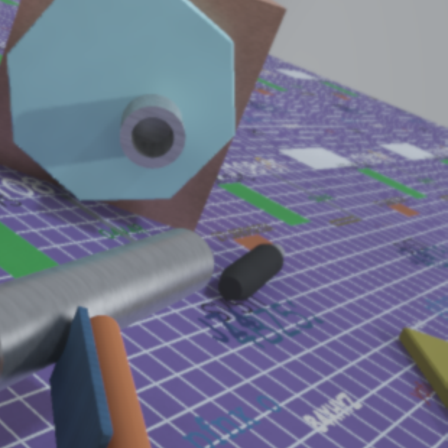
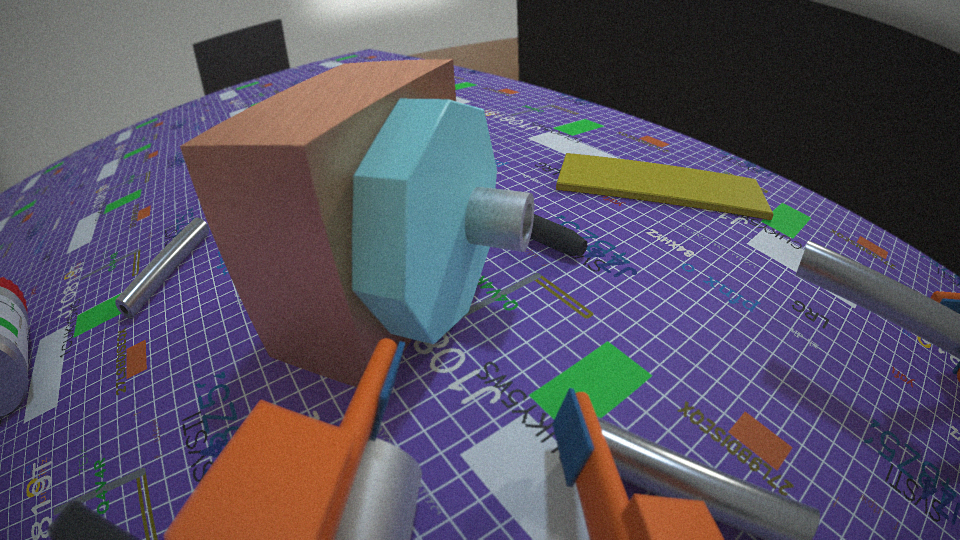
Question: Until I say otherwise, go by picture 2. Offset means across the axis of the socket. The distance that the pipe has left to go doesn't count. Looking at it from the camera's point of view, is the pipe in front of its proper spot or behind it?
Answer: behind
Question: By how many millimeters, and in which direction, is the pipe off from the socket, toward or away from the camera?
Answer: 2.3 mm away from the camera
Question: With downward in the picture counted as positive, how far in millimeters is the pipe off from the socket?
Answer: -3.2 mm
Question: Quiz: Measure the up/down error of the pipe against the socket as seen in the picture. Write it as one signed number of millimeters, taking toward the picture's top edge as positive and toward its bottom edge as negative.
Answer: +3.2 mm
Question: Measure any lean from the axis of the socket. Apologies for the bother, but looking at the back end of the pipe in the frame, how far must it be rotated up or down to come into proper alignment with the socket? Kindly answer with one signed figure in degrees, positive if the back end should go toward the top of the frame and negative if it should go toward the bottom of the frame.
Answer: +12°
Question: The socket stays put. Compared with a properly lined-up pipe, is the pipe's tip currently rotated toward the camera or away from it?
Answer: The tip is rotated 25° away from the camera.
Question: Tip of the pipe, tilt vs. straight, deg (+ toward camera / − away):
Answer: -25°
